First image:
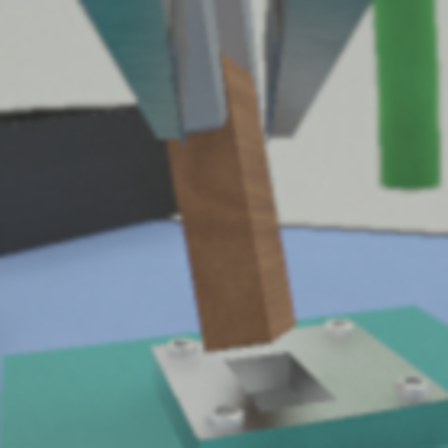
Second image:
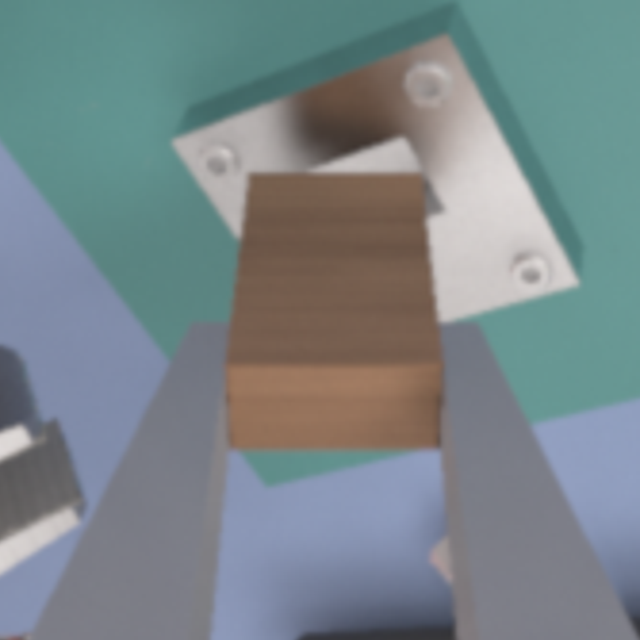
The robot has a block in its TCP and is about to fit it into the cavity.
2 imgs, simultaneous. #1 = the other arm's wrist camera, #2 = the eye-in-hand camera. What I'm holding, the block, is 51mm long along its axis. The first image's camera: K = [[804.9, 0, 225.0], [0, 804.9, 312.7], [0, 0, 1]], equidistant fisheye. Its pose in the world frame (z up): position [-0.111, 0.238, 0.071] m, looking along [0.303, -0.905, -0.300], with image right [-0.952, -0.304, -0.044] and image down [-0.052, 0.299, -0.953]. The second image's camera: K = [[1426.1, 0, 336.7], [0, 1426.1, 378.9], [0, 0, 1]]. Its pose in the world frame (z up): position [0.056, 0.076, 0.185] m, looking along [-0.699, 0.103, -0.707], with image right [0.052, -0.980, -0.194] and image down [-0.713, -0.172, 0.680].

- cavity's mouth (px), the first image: [276, 378]
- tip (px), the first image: [253, 339]
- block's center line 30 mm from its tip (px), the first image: [226, 180]
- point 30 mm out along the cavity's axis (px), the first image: [272, 222]
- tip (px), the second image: [335, 210]
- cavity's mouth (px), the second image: [347, 201]
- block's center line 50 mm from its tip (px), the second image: [334, 403]
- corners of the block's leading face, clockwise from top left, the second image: [248, 171], [421, 171], [418, 247], [251, 247]
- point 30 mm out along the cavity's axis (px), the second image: [306, 331]
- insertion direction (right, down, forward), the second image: [0.19, -0.68, 0.71]
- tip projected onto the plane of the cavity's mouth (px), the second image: [345, 178]
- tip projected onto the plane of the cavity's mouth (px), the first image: [255, 378]

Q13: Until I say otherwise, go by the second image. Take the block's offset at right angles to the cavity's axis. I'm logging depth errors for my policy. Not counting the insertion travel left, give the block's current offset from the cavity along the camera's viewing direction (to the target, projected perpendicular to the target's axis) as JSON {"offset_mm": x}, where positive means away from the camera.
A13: {"offset_mm": -3.9}

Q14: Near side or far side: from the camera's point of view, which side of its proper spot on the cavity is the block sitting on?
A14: Near side

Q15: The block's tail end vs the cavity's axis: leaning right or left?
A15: right

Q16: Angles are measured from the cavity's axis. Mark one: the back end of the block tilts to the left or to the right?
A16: right

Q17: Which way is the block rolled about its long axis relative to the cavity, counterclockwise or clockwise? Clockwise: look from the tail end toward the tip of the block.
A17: clockwise

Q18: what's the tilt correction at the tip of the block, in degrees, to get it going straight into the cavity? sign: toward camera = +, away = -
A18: +13°

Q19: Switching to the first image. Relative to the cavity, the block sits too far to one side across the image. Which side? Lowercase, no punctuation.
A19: left

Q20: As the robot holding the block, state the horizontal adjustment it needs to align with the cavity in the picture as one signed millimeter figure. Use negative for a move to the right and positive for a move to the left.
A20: -4.1 mm
